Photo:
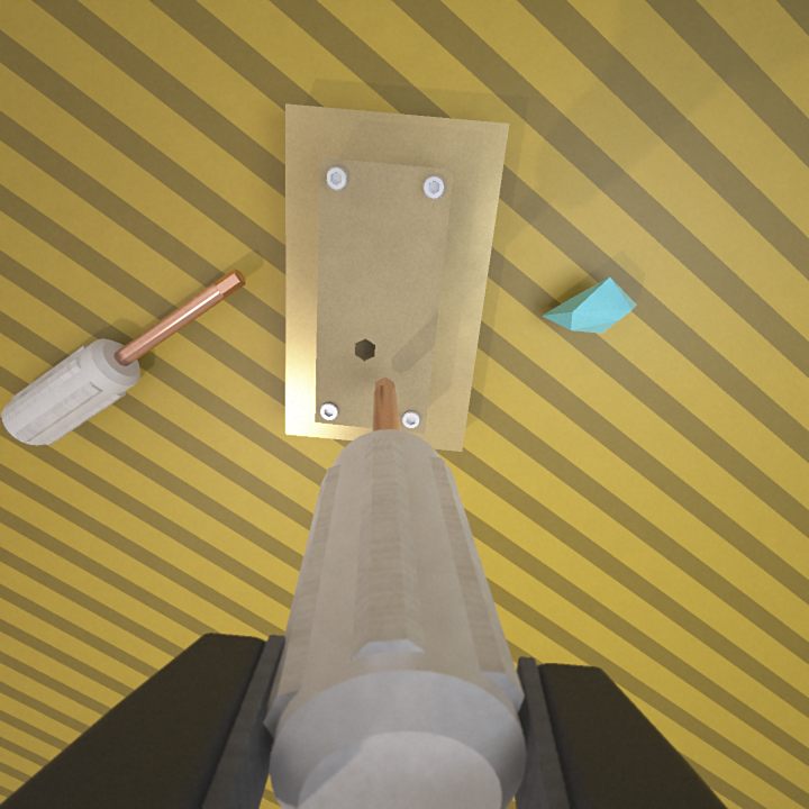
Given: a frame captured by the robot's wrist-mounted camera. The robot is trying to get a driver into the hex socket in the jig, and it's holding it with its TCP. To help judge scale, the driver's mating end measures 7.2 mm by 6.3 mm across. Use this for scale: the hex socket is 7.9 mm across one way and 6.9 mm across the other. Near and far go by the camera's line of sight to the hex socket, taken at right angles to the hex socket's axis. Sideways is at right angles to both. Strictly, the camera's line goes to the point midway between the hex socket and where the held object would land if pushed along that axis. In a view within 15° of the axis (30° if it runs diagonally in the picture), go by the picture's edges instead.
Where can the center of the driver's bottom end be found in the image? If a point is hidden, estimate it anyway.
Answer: (384, 387)

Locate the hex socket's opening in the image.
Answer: (364, 349)

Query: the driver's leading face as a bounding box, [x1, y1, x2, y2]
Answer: [376, 378, 393, 395]

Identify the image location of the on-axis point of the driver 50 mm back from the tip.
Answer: (387, 445)

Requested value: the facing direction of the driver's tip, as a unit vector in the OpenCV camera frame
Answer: [-0.05, -0.31, 0.95]

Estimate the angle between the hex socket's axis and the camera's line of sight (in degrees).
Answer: 16°

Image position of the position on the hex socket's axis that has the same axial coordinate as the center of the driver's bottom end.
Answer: (361, 357)

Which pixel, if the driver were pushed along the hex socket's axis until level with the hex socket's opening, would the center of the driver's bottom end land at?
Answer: (387, 377)

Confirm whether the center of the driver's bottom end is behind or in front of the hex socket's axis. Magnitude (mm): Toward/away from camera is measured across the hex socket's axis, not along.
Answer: behind, 6.5 mm

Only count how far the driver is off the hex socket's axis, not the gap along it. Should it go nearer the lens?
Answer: Yes

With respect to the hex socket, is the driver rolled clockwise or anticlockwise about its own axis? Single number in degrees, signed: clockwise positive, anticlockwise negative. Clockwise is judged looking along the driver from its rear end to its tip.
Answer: -2

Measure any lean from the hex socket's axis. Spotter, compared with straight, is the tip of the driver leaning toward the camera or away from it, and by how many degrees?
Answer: Away from the camera, 5°

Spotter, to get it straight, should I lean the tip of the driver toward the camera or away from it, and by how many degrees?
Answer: Toward the camera, 5°
